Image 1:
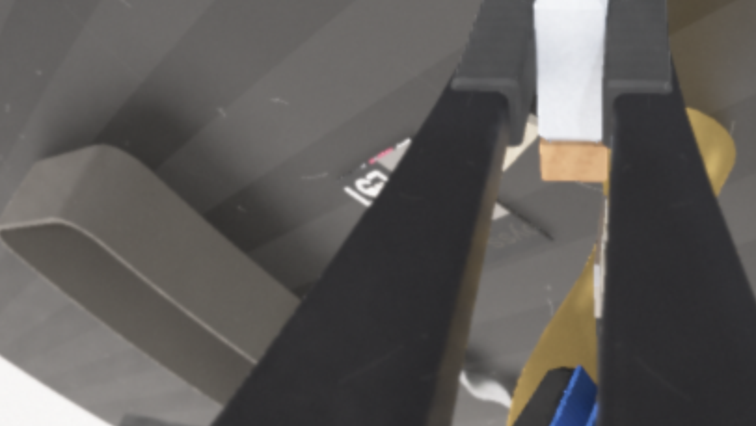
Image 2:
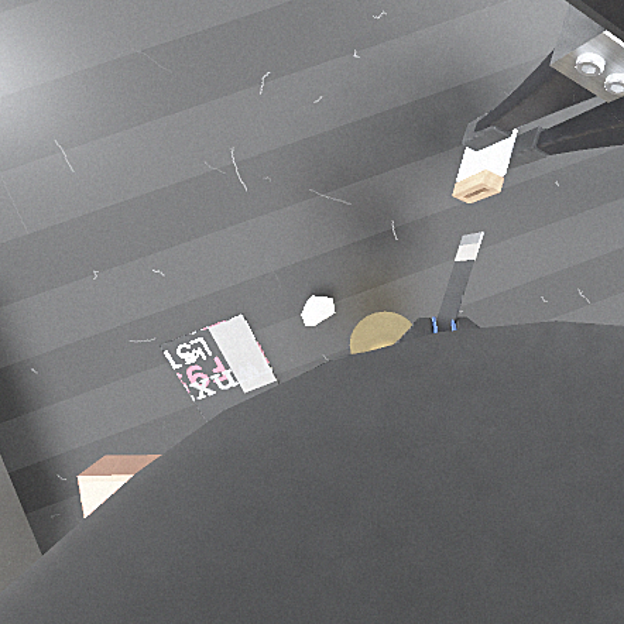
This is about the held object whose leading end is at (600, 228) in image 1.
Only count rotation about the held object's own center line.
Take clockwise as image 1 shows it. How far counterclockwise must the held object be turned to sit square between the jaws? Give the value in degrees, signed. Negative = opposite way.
-21
